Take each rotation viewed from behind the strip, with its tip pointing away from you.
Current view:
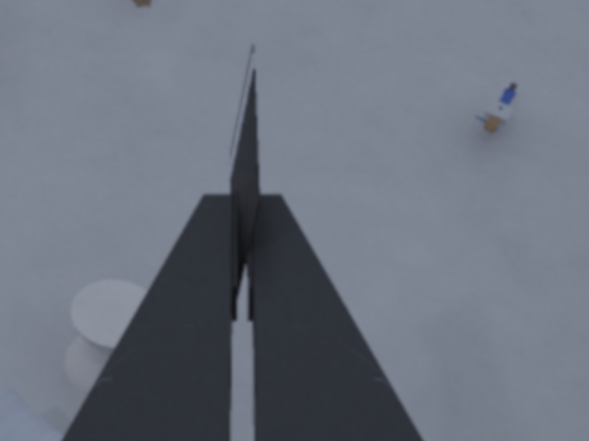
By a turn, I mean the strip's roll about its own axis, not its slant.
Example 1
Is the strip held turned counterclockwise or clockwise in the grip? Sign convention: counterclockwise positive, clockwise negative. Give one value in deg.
-10
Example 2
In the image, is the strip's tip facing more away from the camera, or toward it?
away
